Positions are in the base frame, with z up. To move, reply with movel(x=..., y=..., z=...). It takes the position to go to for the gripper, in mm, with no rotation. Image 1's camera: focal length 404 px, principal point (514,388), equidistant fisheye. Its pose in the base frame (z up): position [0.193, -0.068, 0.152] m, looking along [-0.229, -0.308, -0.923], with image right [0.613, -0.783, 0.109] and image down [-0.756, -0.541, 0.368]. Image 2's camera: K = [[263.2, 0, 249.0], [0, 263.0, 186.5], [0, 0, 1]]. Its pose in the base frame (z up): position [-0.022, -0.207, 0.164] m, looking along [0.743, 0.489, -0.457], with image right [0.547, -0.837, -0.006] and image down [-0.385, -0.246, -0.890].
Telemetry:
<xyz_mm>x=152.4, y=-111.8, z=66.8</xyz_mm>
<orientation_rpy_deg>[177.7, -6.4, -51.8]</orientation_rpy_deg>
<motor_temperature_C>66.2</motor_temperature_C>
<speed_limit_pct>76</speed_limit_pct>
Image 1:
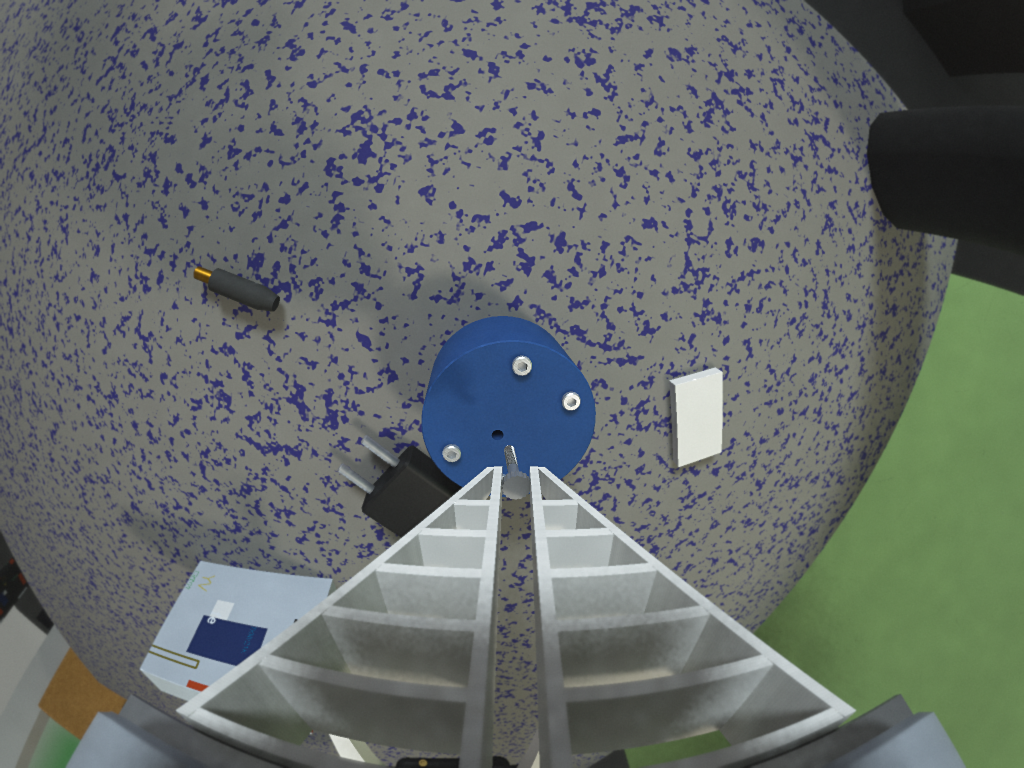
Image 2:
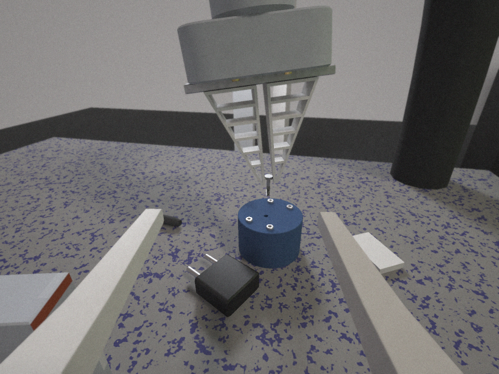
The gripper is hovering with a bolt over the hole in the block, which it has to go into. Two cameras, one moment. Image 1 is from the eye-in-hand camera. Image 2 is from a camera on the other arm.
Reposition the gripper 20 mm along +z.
movel(x=152.4, y=-111.8, z=86.8)
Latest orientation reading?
[177.7, -6.4, -51.8]
